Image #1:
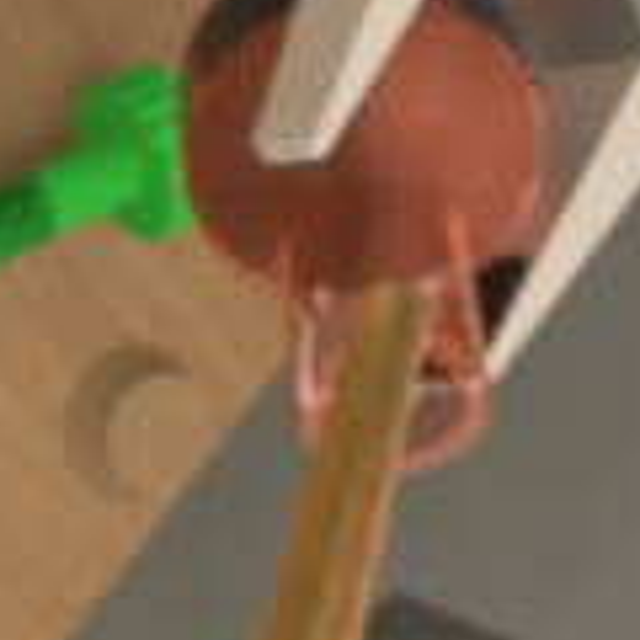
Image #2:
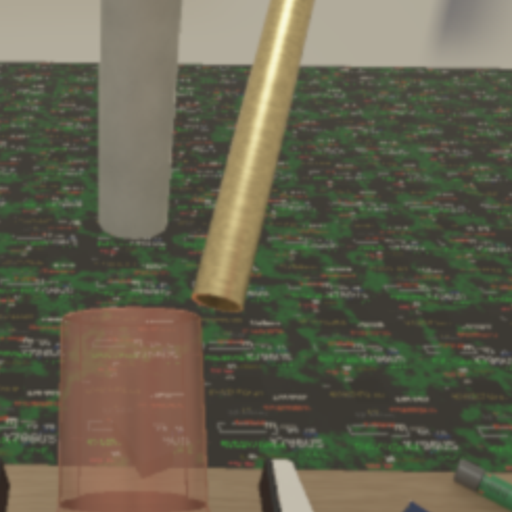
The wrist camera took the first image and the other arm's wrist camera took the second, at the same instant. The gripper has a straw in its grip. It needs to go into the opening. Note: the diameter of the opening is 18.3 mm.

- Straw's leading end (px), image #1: [391, 316]
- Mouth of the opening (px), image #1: [391, 408]
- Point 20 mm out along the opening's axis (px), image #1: [406, 526]
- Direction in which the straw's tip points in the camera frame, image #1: [0.26, -0.52, 0.81]
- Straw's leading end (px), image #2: [217, 302]
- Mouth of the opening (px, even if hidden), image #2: [130, 318]
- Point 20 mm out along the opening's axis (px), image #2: [129, 212]
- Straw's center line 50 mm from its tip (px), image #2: [277, 61]
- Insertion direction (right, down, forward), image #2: [0.00, 0.96, -0.27]
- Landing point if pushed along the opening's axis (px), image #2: [217, 311]
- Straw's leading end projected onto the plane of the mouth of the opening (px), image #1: [390, 308]
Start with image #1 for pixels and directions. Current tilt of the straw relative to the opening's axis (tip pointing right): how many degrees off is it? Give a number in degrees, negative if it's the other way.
10
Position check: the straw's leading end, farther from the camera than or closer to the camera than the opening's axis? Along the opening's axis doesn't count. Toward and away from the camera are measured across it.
Closer
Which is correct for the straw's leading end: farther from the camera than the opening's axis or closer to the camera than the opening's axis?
Closer
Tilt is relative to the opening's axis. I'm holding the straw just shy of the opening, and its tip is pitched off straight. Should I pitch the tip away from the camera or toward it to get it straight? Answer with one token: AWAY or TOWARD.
TOWARD
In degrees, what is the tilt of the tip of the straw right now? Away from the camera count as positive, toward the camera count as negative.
+14°
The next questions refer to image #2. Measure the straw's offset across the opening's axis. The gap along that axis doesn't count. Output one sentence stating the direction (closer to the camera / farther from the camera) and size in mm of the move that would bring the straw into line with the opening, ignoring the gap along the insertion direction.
Move it 6.5 mm farther from the camera.
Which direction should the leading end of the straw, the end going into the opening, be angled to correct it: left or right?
right
